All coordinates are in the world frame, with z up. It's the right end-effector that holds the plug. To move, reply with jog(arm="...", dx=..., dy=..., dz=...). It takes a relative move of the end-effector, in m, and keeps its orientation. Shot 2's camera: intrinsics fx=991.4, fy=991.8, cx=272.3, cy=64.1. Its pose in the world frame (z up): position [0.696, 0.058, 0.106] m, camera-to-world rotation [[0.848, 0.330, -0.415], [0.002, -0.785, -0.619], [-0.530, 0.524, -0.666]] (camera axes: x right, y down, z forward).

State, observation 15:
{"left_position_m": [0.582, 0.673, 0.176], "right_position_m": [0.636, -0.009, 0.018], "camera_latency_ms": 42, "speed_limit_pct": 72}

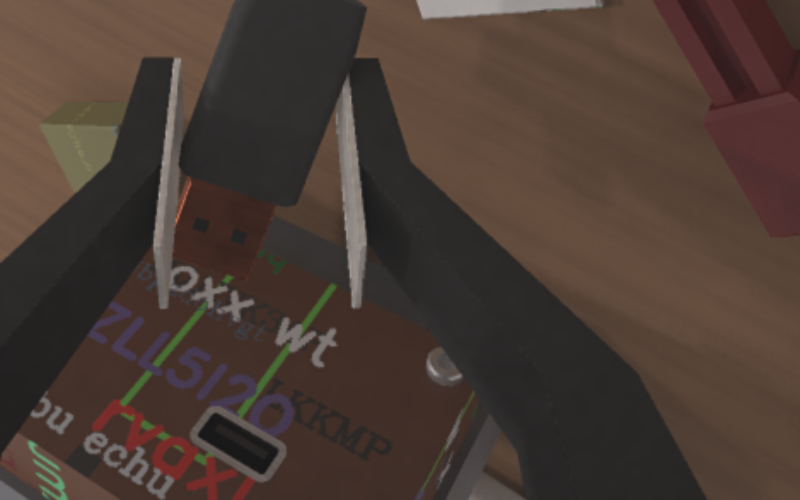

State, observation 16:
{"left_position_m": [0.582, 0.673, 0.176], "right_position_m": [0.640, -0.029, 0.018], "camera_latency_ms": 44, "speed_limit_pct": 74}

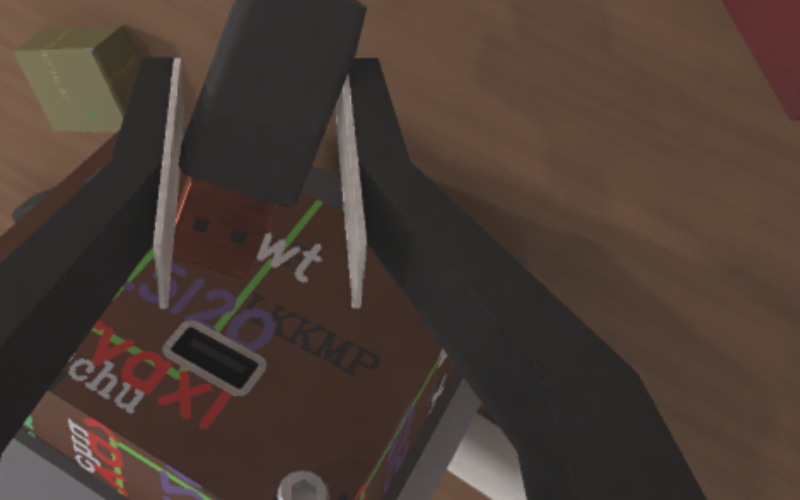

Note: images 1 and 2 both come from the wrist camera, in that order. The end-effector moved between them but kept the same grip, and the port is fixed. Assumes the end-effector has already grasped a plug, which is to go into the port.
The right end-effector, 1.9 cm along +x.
jog(arm="right", dx=0.019, dy=0.000, dz=0.000)
